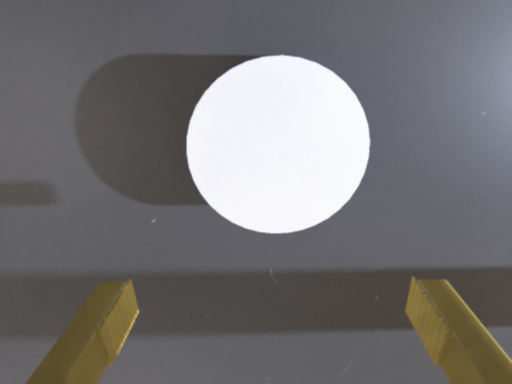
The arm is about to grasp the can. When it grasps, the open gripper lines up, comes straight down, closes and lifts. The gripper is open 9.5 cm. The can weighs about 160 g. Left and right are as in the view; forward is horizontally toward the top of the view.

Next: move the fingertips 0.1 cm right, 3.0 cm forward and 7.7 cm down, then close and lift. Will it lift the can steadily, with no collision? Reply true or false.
true

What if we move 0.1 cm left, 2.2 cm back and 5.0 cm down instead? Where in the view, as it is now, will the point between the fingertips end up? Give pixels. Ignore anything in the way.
[266, 261]

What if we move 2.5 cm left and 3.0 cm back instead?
[204, 353]
